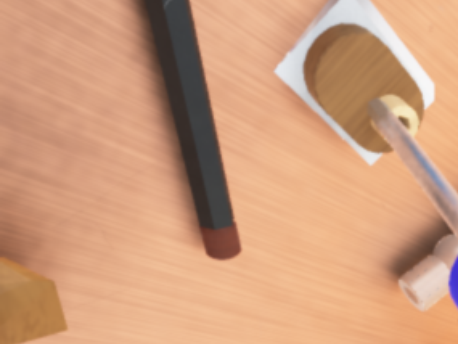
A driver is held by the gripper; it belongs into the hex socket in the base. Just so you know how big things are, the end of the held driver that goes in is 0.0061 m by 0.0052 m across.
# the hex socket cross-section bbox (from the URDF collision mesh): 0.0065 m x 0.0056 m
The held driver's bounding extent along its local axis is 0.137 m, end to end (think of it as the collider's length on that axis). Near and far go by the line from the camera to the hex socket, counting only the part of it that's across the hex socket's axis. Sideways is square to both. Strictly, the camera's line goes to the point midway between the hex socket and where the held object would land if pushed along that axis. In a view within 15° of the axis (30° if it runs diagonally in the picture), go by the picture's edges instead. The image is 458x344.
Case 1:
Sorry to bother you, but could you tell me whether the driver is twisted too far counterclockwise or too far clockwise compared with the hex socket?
Clockwise
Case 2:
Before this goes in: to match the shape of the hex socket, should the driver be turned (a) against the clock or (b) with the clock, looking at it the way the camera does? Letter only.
a
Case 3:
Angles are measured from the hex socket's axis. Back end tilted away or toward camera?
toward
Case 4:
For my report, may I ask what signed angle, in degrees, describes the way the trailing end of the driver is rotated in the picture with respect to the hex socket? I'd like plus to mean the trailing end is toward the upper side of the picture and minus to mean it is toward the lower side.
-5°
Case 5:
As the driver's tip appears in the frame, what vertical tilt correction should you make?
Tip tilted down
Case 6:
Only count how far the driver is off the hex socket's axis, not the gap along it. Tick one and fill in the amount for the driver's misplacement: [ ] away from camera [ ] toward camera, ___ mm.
Toward camera, 11 mm
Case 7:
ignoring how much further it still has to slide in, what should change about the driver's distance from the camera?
make it farther
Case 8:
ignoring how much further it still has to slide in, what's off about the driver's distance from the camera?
it's too close
